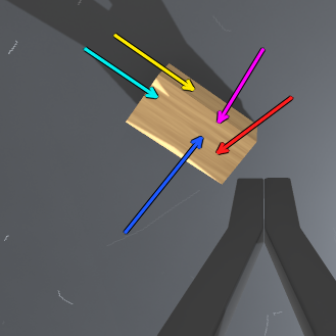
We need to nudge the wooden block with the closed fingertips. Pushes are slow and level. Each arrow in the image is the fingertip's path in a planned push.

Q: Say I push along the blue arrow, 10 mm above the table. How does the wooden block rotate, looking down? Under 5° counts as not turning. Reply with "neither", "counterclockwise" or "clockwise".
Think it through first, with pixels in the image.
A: The push goes from (125, 232) to (201, 138).
In the image, it goes mostly up.
The center of mass is at (195, 123).
The push's line passes right of the center of mass.
Pushing up, right of the center of mass, turns it counterclockwise.
Answer: counterclockwise
